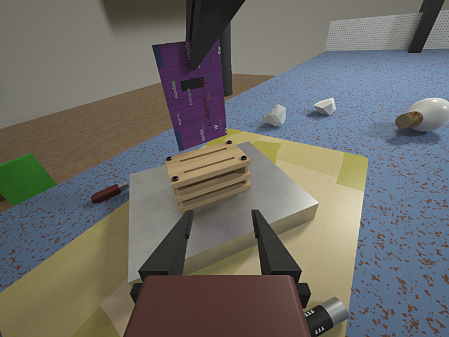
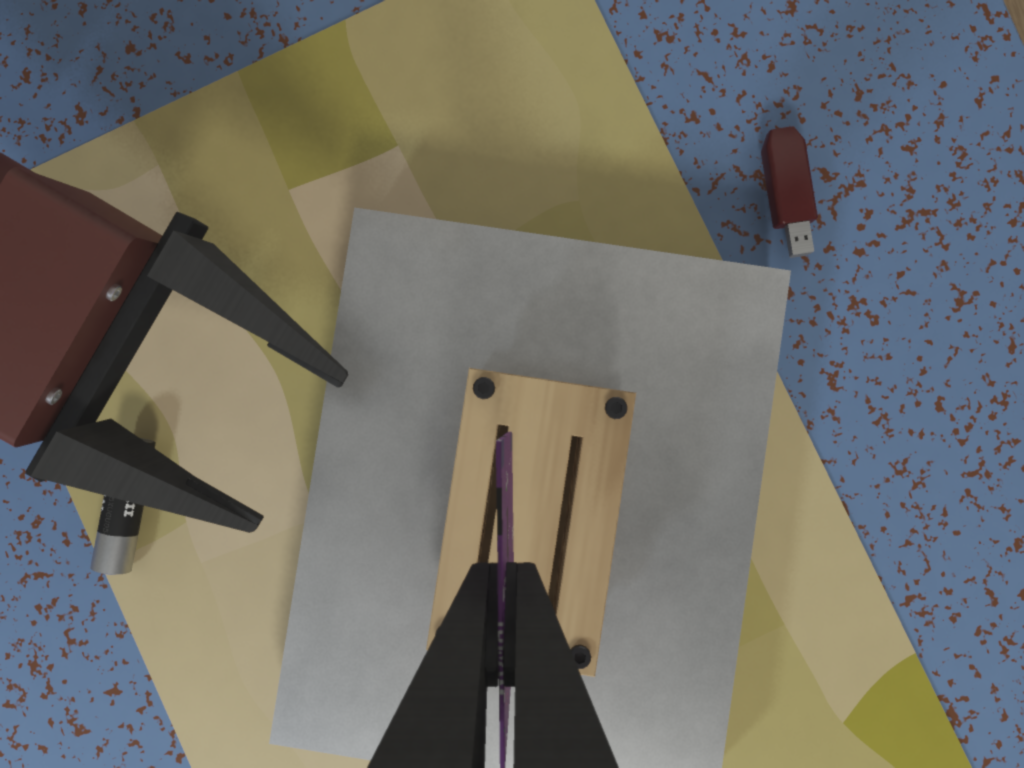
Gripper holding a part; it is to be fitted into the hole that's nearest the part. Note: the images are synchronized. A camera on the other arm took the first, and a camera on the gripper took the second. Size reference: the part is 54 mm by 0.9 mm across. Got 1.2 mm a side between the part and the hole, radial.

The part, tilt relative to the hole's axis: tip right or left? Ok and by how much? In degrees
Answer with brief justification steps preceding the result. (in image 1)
Tip at (204, 142)
50 mm back along its center line: (196, 91)
If it were straight, that would be at (196, 91)
The difference has a component of 0.0 px right
At about 1.17 px/mm, that's 0.0 / 1.17 = 0.0 mm
Its tail end leans asin(0.0 / 50) = 0° that way
Answer: 0°
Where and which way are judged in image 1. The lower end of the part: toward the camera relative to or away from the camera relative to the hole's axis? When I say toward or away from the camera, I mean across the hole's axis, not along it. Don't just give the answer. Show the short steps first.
Tip at (204, 142), hole at (210, 164)
Gap along the axis ≈ 22.9 mm
Pushed straight in, it lands at (207, 161)
Its miss has a component of 3.6 px away from the camera
Scale that way ≈ 0.52 px/mm
Offset = 3.6 / 0.52 = 6.9 mm
Answer: Away
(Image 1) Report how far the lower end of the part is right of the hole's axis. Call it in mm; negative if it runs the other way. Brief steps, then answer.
Tip at (204, 142), hole at (210, 164)
Gap along the axis ≈ 22.9 mm
Pushed straight in, it lands at (207, 161)
Its miss has a component of 2.0 px left
Scale that way ≈ 0.93 px/mm
Offset = 2.0 / 0.93 = 2.2 mm
Answer: -2.2
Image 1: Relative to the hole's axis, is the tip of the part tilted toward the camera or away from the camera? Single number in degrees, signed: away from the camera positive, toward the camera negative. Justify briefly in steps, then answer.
If it were straight, the part would be seen about 62° from end-on
It's seen about 62° from end-on
Its tail end leans 62 - 62 = 0°
Answer: 0
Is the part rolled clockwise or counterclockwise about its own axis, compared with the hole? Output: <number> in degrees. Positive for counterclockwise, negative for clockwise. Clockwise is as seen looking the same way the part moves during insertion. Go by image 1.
9
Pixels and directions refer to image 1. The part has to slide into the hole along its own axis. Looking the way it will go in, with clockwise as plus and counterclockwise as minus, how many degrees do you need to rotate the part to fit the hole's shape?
+9°
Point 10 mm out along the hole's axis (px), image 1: (208, 156)
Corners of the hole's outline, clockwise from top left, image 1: (183, 171), (233, 156), (234, 158), (184, 173)
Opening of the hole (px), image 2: (489, 518)
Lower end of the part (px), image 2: (511, 530)
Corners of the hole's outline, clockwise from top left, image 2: (497, 424), (508, 425), (480, 612), (469, 611)
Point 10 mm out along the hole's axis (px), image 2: (487, 522)
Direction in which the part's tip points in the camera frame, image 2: [0.02, 0.04, 1.00]
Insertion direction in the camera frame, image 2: [0.02, 0.04, 1.00]
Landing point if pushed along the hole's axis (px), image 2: (513, 520)
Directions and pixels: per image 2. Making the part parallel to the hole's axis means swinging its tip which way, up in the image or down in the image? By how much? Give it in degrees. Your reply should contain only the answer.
0°
